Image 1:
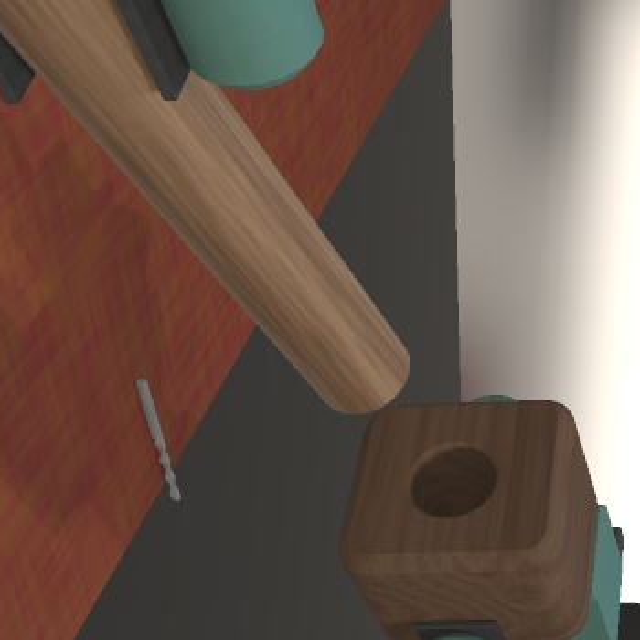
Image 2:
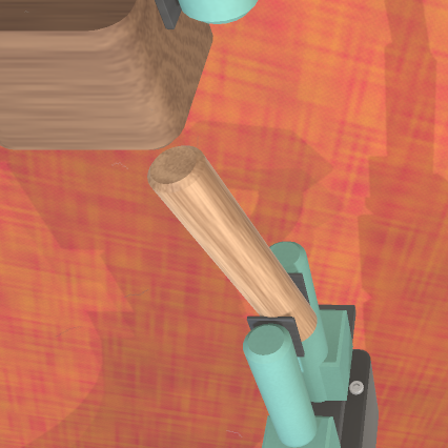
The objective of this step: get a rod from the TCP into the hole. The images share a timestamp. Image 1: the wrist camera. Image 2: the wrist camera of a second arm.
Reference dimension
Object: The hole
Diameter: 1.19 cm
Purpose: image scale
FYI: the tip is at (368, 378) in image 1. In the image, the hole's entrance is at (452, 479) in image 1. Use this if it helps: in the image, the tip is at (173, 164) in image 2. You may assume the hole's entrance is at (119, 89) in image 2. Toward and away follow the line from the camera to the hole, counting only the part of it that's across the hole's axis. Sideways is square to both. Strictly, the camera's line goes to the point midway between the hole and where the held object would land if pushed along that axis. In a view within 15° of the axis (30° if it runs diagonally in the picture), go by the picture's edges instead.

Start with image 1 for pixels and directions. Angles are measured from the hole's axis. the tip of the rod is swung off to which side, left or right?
right

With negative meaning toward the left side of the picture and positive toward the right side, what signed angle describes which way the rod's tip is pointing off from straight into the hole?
+8°

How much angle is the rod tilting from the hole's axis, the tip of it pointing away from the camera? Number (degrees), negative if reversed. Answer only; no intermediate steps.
5

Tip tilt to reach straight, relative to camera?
5° toward the camera.
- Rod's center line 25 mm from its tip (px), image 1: (273, 258)
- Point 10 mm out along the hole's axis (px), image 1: (433, 436)
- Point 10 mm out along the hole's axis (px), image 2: (141, 134)
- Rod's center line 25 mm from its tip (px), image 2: (228, 235)
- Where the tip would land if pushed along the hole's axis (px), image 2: (128, 70)
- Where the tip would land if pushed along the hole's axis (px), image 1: (417, 481)

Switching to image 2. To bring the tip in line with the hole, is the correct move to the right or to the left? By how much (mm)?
2.7 mm left

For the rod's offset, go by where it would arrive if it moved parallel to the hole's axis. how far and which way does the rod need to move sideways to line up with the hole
2.7 mm left
